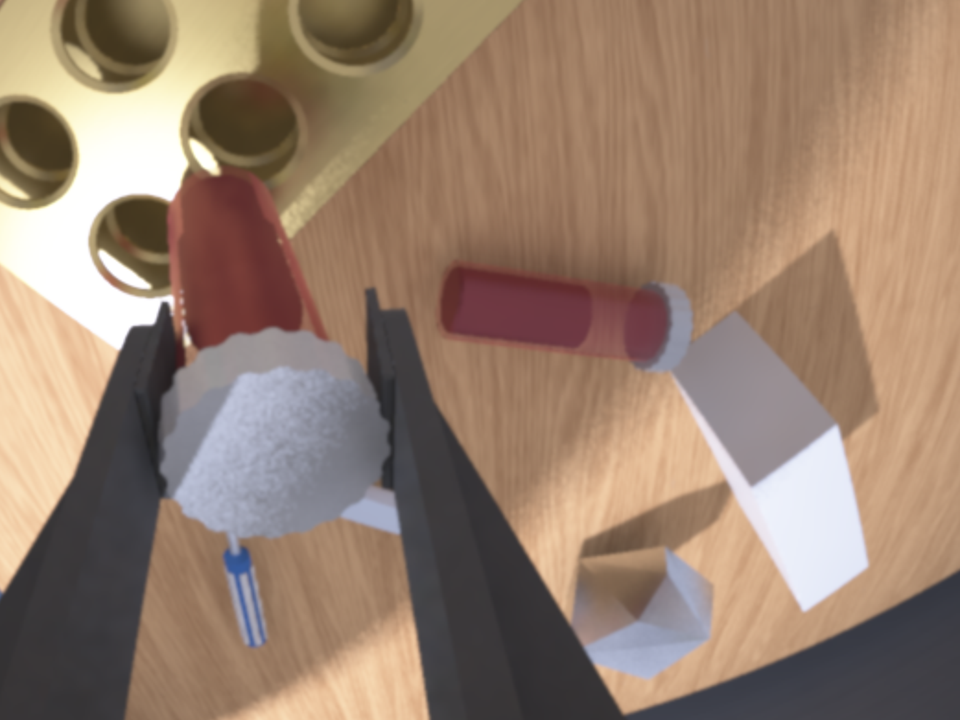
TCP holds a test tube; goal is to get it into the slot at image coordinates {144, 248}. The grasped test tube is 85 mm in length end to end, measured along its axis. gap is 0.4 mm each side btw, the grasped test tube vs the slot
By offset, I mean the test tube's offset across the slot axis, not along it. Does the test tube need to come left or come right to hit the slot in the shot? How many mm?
Left, 15 mm

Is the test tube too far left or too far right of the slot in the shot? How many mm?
Right, 15 mm

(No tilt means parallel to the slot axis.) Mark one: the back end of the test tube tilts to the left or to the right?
right

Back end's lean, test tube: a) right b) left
a

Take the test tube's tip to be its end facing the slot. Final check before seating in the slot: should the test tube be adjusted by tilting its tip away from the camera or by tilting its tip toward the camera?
It should be adjusted by tilting its tip 3° toward the camera.

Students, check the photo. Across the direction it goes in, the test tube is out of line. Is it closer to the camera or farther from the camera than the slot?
Closer

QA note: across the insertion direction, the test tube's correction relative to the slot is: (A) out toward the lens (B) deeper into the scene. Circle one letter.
B
